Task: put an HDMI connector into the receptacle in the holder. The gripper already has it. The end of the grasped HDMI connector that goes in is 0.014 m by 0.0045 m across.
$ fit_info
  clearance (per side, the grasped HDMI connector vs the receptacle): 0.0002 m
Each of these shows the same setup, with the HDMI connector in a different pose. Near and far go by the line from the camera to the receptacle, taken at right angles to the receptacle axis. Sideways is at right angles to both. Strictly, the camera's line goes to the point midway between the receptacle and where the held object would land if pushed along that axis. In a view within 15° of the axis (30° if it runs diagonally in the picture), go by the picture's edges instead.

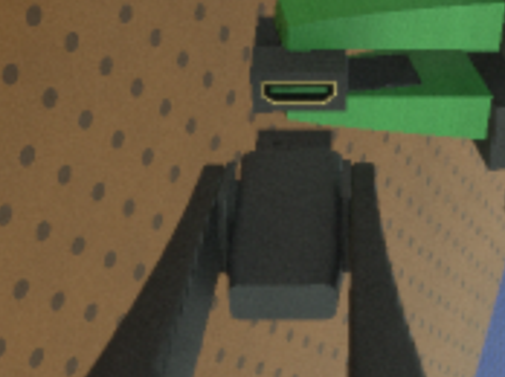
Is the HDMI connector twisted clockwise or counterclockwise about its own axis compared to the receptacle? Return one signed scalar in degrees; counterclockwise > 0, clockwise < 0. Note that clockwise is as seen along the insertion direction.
0

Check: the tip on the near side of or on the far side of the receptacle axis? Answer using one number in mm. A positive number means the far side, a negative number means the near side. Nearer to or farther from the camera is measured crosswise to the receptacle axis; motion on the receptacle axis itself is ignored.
0.0
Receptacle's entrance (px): (298, 92)
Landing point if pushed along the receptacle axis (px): (298, 92)

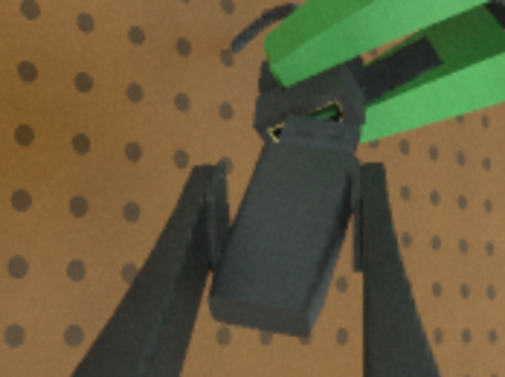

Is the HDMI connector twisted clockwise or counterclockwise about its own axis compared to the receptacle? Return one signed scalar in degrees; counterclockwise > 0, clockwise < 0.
-27

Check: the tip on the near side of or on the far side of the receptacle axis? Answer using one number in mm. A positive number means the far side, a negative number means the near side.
-1.4
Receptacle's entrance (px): (308, 125)
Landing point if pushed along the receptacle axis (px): (325, 120)

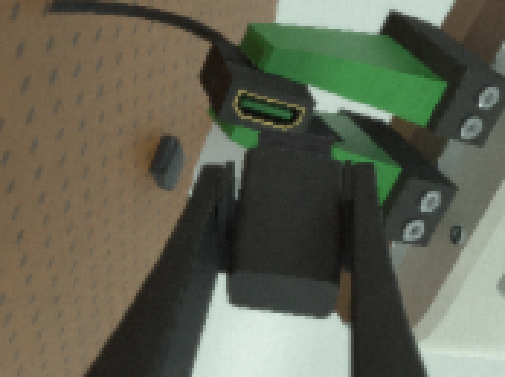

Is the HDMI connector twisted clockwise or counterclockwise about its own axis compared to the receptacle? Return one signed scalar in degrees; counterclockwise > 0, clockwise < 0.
15

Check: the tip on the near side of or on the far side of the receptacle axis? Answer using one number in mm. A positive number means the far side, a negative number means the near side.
-1.8
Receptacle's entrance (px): (267, 111)
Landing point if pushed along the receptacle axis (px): (271, 100)

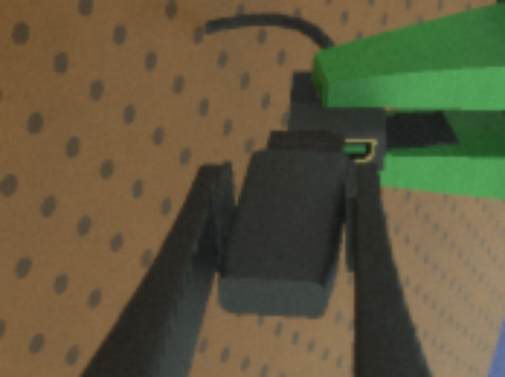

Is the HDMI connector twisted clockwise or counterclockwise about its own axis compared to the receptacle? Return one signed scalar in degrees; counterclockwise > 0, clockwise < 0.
2

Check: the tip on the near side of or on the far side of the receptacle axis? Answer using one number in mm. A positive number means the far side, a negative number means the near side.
-4.8
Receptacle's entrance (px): (336, 151)
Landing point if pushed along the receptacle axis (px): (308, 130)

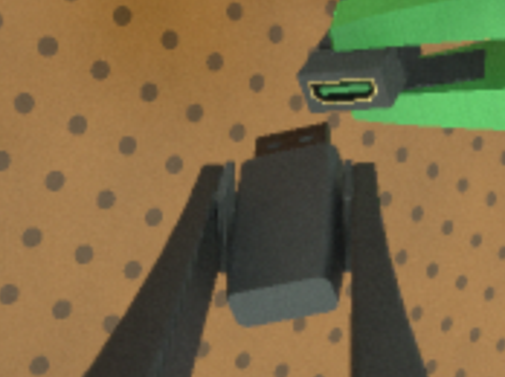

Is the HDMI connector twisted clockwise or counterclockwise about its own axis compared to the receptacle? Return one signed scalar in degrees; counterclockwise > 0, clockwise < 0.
-2

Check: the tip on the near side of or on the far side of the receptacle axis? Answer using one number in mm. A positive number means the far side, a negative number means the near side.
-2.6
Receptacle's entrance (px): (343, 91)
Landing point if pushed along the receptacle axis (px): (335, 75)

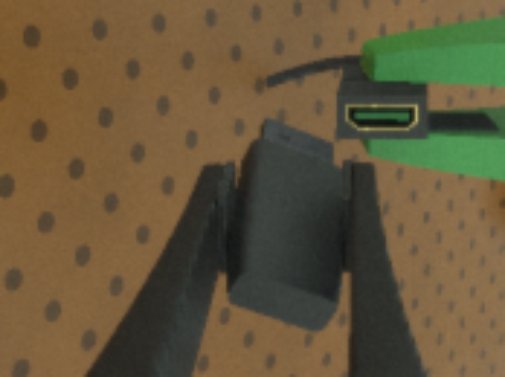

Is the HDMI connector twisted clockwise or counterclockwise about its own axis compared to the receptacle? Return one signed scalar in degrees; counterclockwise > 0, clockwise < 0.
-27
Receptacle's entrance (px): (382, 117)
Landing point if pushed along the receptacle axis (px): (306, 102)

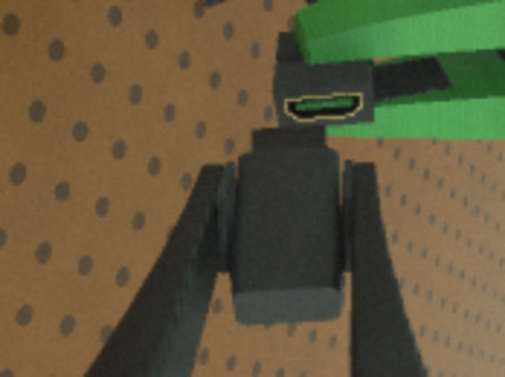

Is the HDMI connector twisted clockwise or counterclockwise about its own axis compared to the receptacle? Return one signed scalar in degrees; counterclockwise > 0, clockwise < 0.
-4

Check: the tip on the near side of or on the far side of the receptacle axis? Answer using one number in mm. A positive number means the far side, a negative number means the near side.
0.8
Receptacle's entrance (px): (324, 107)
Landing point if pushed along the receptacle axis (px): (292, 108)
